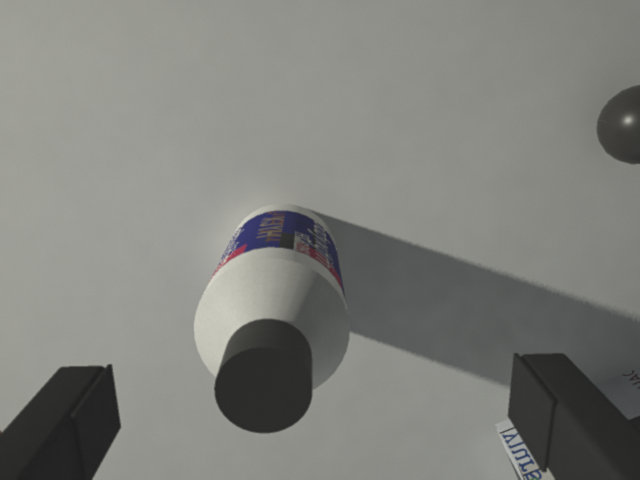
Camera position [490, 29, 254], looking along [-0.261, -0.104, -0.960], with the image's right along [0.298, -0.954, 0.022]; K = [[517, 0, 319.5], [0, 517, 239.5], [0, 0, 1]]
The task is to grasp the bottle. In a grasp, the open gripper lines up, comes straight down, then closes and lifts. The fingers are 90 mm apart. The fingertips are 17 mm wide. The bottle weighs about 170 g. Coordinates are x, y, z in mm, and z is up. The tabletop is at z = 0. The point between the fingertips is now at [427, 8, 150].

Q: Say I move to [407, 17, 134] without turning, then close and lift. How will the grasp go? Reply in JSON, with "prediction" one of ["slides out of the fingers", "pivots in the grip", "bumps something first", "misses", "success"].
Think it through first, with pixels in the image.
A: Open fingertips: [90, 416] and [429, 406]
Their height above the table: 134 mm
Way in: clear.
Between the pads: nothing. They close 10 mm short of it.
Answer: {"prediction": "misses"}

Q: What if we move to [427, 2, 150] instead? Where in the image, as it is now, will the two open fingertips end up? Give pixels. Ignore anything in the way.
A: [143, 402] and [533, 391]

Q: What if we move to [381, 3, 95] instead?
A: [159, 420] and [413, 413]
